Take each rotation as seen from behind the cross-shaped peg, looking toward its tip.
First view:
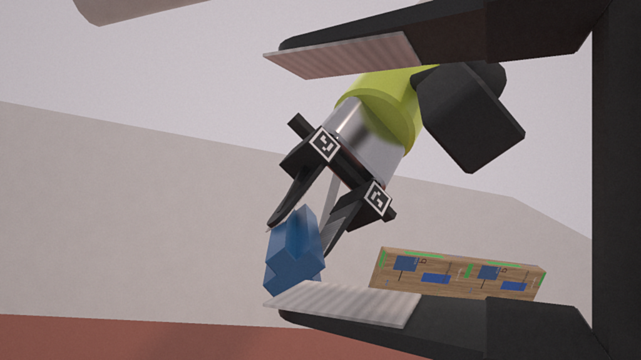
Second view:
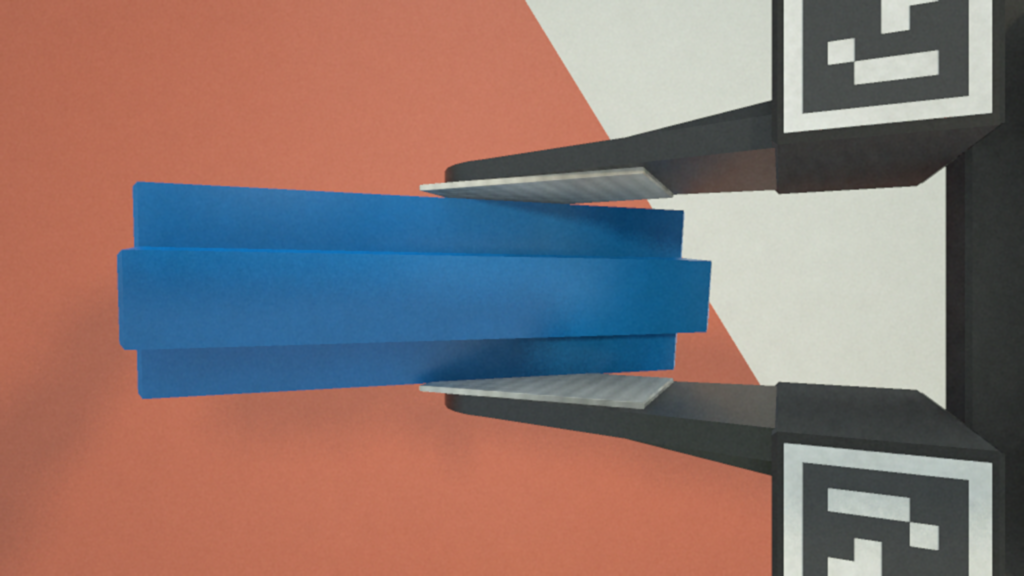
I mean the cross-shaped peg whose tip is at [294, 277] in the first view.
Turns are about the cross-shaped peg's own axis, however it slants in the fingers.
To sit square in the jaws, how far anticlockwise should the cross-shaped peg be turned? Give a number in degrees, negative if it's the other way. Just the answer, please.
-6
